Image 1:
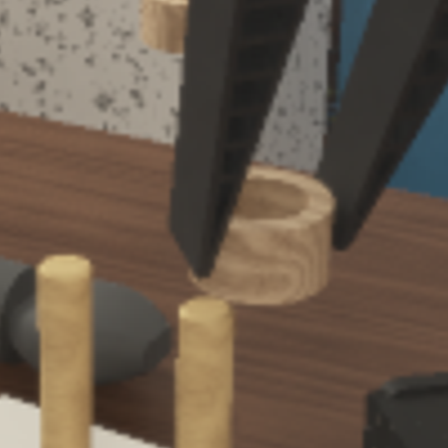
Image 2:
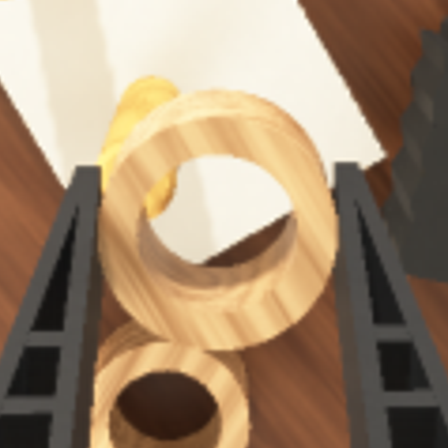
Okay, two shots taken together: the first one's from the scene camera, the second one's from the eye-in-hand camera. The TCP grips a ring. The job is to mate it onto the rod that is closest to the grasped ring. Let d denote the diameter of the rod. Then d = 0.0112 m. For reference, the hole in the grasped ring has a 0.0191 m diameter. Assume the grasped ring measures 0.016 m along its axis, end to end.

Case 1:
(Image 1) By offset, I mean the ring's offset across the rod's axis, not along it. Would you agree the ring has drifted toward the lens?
No
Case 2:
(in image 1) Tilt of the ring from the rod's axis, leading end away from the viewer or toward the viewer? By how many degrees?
2 degrees away
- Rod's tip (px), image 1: (207, 307)
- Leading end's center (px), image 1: (258, 272)
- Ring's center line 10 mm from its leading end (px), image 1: (260, 227)
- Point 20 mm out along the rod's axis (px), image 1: (209, 214)
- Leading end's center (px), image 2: (218, 196)
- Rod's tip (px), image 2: (134, 183)
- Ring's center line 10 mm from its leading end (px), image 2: (218, 219)
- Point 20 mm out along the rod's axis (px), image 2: (124, 223)
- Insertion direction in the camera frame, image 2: [-0.03, -0.07, 1.00]
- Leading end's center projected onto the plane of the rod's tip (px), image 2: (218, 185)
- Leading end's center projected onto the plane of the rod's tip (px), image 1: (257, 298)
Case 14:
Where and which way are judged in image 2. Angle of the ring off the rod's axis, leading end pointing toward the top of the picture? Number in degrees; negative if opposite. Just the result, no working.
2
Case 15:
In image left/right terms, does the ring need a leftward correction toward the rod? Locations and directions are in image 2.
Yes
